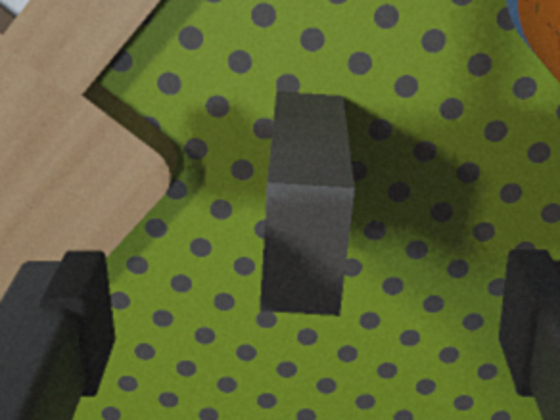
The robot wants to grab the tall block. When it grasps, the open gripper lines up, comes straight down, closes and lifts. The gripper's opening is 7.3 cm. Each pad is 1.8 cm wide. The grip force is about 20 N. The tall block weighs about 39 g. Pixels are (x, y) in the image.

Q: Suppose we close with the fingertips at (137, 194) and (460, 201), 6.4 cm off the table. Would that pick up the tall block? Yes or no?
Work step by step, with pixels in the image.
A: Way in: clear.
Between the pads: nothing. They close 0.3 cm short of it.
Answer: No
